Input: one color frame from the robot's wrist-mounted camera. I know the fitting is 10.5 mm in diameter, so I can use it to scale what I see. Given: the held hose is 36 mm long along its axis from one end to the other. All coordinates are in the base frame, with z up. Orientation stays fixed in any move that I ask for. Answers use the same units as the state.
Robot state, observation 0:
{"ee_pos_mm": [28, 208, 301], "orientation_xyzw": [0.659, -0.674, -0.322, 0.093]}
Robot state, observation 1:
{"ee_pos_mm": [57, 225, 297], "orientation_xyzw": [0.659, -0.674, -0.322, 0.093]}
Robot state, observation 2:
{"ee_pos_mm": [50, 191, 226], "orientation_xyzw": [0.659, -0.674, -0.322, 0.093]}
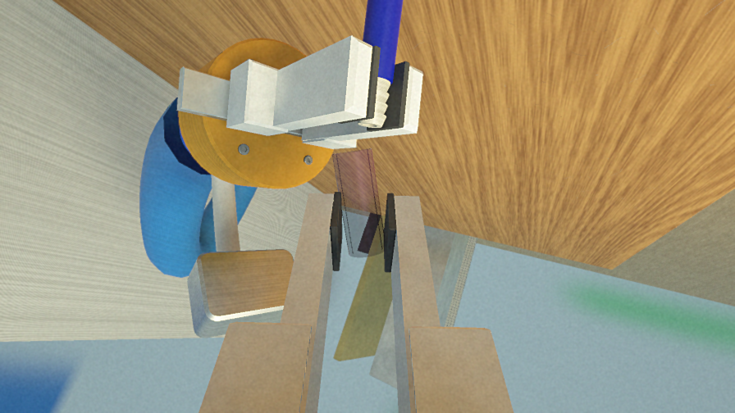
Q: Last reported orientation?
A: [0.659, -0.674, -0.322, 0.093]

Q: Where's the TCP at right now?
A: [50, 191, 226]
